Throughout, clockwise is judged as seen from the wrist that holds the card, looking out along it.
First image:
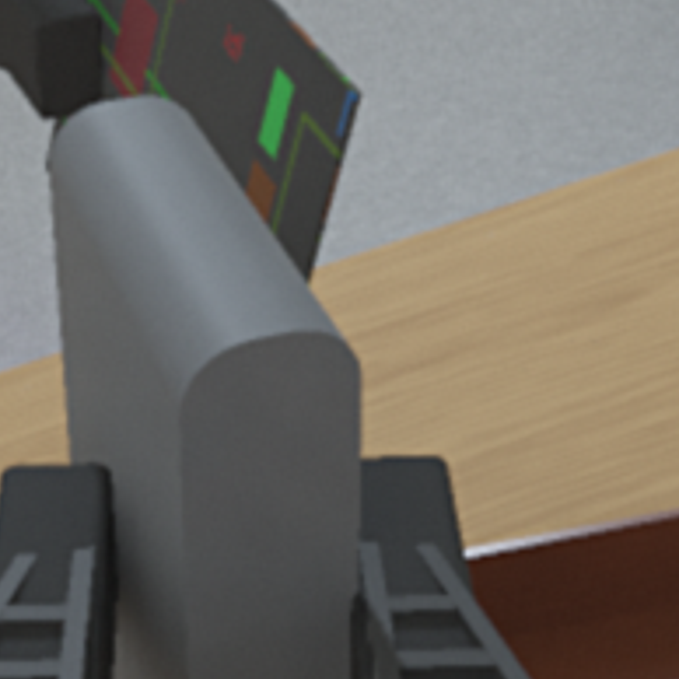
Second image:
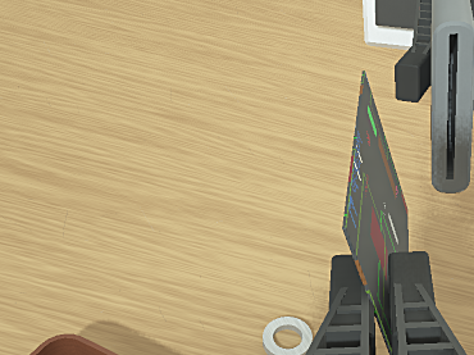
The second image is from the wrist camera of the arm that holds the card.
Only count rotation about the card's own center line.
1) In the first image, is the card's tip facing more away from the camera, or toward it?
Toward

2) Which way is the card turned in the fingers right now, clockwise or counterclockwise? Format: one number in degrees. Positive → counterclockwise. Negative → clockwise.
+14
